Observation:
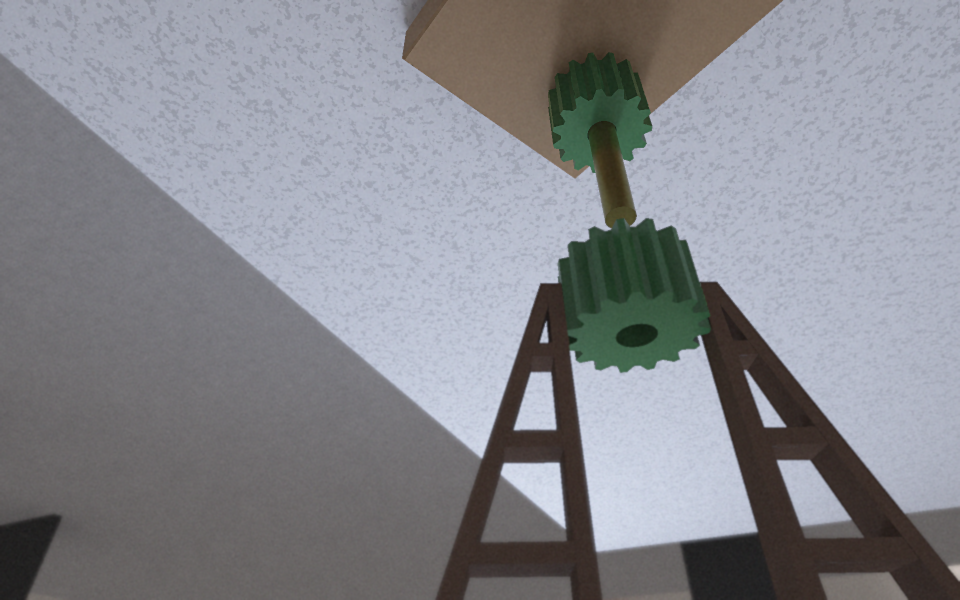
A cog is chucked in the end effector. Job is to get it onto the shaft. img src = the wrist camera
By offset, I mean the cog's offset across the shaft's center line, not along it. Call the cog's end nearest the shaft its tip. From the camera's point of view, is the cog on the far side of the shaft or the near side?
The near side

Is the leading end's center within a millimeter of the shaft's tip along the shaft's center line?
No
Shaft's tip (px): x=620, y=218
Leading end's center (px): x=621, y=264

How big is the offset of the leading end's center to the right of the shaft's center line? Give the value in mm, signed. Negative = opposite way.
-2.0

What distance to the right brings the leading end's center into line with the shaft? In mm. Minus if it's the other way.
2.0

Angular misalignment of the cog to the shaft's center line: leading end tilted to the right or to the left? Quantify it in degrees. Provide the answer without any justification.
0 degrees
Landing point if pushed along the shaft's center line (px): x=608, y=199
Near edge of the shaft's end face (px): x=618, y=207
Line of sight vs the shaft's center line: 45 degrees
